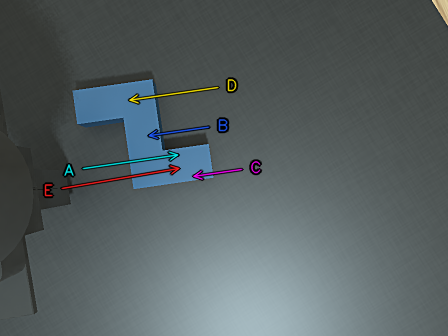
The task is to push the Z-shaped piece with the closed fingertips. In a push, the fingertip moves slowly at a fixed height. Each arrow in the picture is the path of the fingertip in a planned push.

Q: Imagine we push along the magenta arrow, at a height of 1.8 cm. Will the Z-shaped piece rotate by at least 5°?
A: Yes
